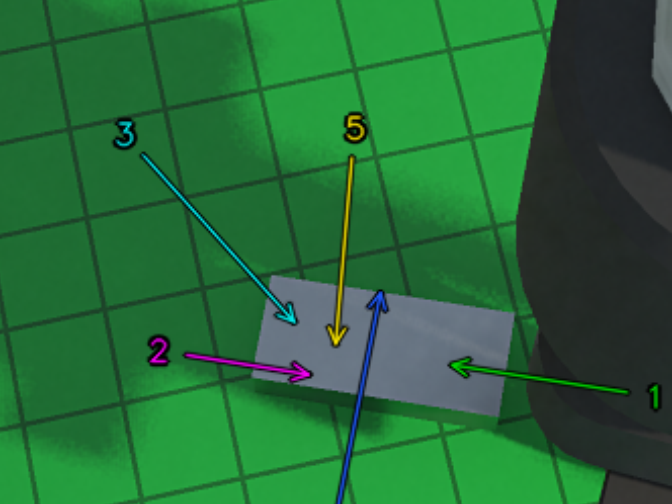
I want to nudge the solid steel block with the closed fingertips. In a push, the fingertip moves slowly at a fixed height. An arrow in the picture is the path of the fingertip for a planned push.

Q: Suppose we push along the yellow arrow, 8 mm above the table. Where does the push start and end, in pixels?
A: From (351, 157) to (335, 343)

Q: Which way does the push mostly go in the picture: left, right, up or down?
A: down

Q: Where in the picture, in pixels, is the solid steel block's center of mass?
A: (383, 353)

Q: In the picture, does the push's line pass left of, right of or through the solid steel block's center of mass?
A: Left of it

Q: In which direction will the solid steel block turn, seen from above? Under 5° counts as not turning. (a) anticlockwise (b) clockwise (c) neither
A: a
